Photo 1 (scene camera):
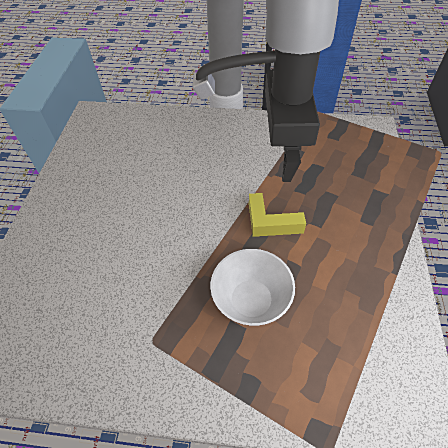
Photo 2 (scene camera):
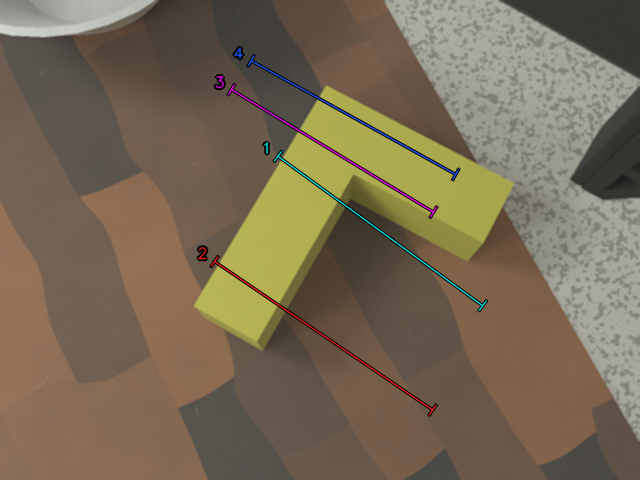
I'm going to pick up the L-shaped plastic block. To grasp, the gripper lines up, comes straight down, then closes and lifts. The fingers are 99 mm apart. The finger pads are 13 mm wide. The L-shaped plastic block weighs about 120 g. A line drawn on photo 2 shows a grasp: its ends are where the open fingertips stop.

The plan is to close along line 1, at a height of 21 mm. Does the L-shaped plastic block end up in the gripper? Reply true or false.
true

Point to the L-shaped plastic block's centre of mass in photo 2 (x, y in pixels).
[342, 209]
